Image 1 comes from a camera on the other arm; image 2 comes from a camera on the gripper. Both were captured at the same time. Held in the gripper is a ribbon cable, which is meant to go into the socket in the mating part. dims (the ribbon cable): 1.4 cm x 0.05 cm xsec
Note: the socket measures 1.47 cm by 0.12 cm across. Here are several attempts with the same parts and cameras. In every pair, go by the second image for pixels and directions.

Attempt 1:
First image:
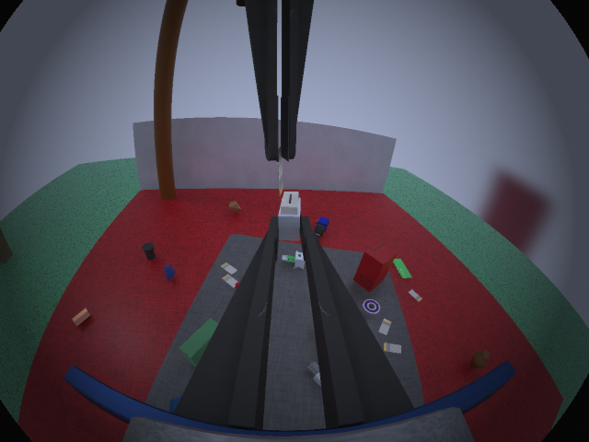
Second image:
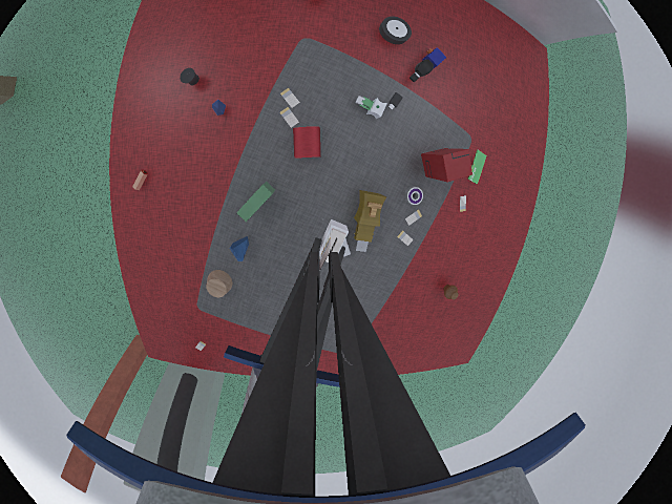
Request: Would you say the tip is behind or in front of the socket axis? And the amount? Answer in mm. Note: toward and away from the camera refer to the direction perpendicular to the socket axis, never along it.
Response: 2.8 mm in front
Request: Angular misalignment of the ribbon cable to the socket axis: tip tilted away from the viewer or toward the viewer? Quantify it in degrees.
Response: 1° toward
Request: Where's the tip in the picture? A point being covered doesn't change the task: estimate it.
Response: (325, 246)
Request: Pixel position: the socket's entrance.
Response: (332, 247)
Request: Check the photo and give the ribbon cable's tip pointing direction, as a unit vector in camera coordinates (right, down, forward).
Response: [0.03, -0.34, 0.94]

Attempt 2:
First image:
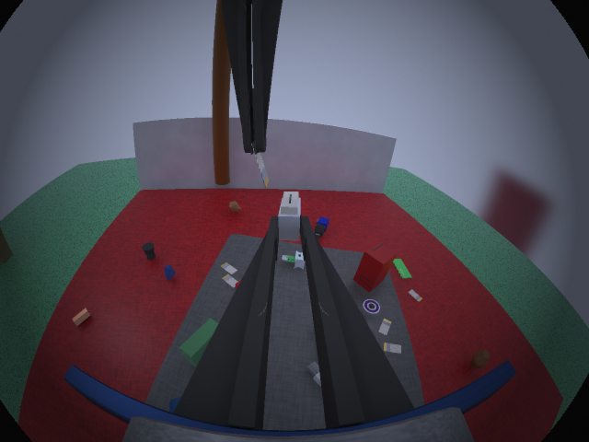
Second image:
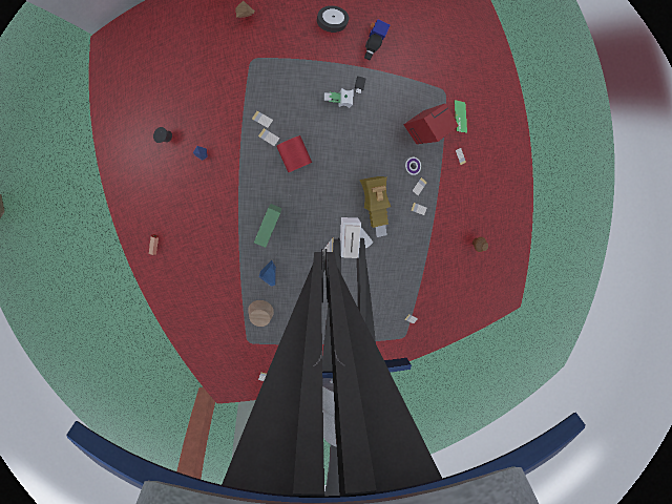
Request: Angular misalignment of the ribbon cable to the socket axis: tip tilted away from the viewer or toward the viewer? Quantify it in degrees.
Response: 4° away
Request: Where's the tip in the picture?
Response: (332, 247)
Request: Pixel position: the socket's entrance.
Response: (352, 242)
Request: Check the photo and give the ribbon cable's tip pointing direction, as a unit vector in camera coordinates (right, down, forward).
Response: [0.22, -0.30, 0.93]
